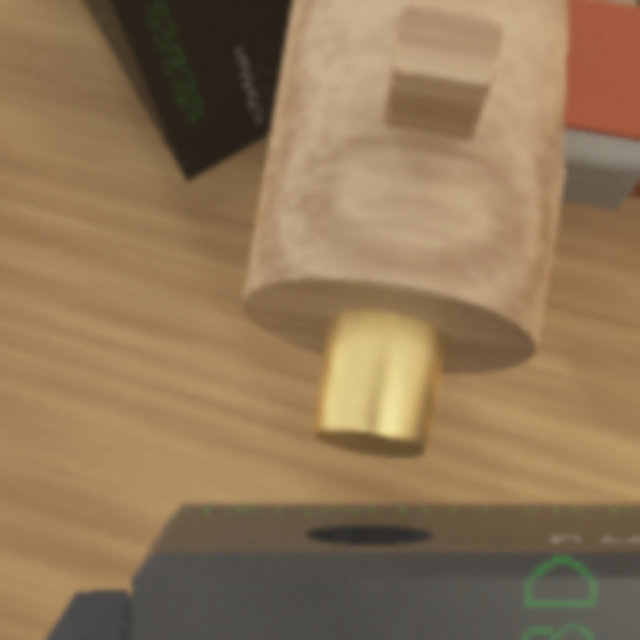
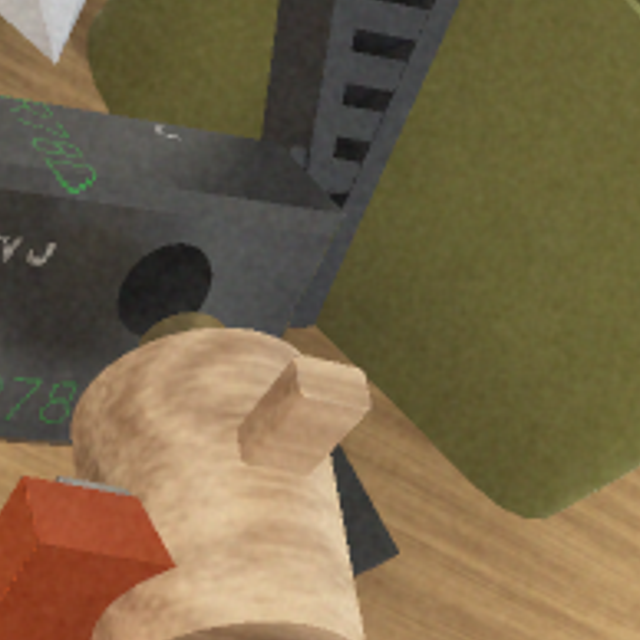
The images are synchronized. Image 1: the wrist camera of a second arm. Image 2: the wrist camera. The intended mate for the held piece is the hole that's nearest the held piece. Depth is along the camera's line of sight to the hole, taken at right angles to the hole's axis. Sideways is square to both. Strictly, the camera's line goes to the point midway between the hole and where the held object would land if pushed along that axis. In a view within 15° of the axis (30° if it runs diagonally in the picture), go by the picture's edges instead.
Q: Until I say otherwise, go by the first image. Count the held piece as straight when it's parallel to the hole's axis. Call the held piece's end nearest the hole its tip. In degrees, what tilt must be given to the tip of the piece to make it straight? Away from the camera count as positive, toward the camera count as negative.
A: +17.4°
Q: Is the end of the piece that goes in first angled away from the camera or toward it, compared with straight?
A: toward
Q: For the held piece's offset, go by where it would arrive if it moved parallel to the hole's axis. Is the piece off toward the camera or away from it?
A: away
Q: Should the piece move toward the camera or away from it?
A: toward
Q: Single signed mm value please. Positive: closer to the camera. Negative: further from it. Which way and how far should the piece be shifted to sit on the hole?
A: 1.8
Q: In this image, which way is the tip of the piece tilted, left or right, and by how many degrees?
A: Left, 8.6 degrees
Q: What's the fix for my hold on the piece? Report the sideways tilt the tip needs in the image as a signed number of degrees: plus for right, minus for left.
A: 8.6°
